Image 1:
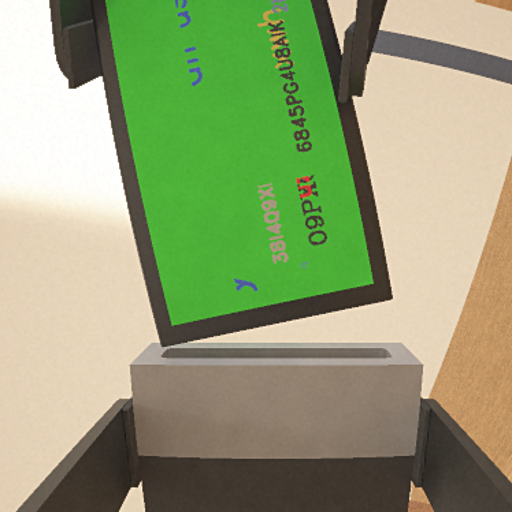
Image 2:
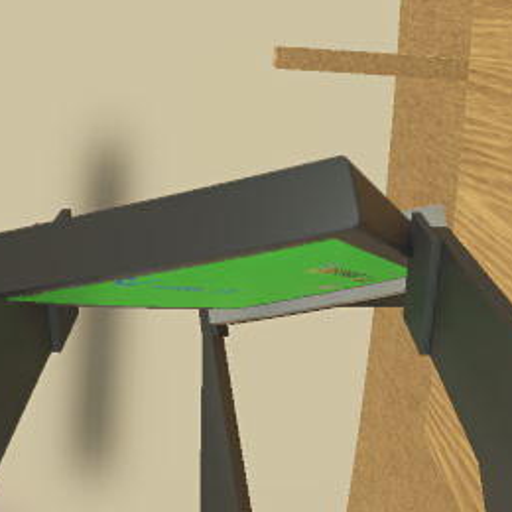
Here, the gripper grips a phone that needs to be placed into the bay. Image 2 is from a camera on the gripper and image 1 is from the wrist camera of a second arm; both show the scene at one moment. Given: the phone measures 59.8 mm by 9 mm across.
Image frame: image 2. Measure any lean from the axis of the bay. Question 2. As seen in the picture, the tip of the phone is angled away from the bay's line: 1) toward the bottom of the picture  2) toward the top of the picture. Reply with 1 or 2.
2
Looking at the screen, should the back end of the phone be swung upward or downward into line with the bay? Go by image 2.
upward
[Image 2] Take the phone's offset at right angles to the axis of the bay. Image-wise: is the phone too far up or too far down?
Too far down
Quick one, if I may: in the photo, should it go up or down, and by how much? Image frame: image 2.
Up, 4.3 mm
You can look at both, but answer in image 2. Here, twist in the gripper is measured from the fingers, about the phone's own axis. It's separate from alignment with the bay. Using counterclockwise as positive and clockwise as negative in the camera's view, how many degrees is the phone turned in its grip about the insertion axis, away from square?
+10°
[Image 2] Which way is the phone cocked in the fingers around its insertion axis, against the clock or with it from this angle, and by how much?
Against the clock, 10°
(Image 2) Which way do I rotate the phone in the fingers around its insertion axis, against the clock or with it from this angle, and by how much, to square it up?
With the clock, 10°
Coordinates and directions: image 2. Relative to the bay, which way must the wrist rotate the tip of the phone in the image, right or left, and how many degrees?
Left, 12 degrees
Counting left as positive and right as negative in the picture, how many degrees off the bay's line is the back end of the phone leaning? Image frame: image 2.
12°
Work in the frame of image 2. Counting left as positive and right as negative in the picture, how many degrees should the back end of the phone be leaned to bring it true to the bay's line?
-12°
